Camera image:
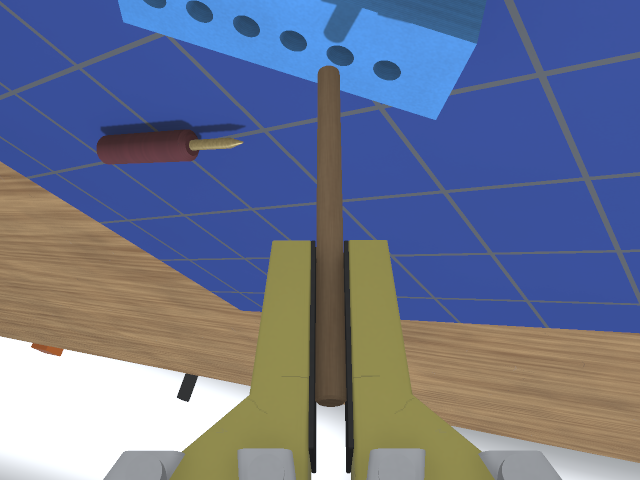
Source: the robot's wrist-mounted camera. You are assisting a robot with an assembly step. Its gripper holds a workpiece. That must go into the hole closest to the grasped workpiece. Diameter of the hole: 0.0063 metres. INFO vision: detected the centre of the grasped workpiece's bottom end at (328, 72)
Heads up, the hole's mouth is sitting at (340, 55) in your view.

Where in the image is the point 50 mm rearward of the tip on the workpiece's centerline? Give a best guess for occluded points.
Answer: (330, 281)
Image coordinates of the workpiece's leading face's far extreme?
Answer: (326, 79)
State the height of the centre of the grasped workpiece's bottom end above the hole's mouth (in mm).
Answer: 8 mm
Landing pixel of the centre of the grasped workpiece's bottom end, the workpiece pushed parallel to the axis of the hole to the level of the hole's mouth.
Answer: (338, 43)
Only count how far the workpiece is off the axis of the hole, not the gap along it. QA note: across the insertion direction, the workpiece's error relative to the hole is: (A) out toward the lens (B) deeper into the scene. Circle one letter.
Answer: A
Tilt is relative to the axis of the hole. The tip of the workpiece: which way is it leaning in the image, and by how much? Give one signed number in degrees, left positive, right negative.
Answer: 13°
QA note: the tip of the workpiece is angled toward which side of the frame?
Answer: Left
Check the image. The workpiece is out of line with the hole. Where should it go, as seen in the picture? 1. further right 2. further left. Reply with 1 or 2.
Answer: 1
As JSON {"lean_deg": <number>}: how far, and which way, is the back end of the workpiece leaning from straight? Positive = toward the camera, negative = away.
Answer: {"lean_deg": 12}
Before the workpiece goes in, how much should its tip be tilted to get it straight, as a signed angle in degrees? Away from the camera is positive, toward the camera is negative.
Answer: -12°
